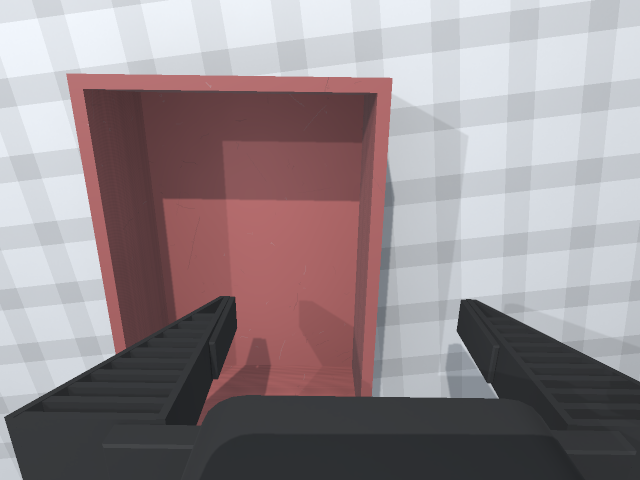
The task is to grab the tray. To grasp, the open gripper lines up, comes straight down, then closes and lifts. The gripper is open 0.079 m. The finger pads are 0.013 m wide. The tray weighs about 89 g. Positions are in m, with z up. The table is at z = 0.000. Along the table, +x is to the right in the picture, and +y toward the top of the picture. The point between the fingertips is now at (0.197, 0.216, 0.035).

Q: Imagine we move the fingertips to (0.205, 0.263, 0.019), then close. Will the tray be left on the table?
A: No
